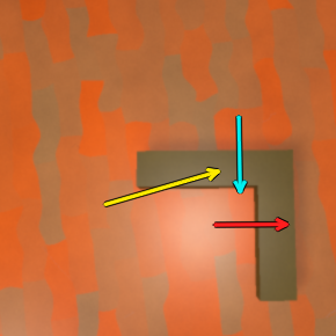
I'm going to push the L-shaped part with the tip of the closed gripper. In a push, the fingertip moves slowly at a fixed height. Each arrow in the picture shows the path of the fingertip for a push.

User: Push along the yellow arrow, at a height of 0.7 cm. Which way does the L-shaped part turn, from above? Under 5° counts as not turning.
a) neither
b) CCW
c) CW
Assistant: c
